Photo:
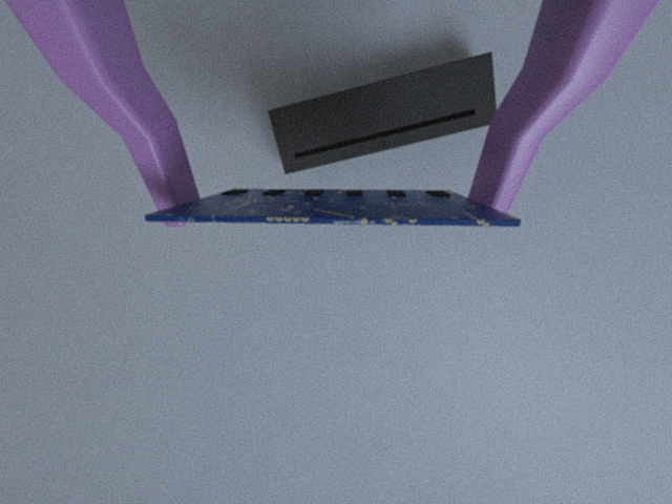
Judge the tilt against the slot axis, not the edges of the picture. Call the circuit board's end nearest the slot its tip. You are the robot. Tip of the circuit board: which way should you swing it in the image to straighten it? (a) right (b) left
b

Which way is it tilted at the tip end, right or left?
right

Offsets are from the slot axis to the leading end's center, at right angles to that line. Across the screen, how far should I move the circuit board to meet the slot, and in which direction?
19 mm to the right

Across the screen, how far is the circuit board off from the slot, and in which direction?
19 mm to the left

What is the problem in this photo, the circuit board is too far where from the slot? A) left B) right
A

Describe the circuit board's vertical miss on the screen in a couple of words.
Too far down

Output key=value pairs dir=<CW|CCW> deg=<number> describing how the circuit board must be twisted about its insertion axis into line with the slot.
dir=CCW deg=13

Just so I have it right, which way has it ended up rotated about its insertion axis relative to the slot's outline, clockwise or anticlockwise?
Clockwise
